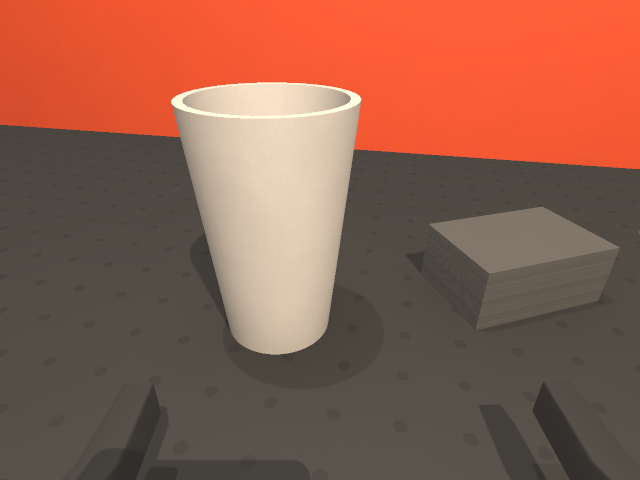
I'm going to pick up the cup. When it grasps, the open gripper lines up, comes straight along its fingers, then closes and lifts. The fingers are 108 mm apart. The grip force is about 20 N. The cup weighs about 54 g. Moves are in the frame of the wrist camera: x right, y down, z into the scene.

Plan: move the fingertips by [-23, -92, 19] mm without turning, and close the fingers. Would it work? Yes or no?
Yes

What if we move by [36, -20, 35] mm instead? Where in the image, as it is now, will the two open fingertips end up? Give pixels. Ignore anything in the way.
[292, 309] and [585, 308]

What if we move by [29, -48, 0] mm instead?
[259, 230] and [638, 230]

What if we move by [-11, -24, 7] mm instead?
[129, 310] and [489, 309]

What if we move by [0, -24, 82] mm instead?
[223, 284] and [449, 283]

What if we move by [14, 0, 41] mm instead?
[235, 358] and [518, 357]
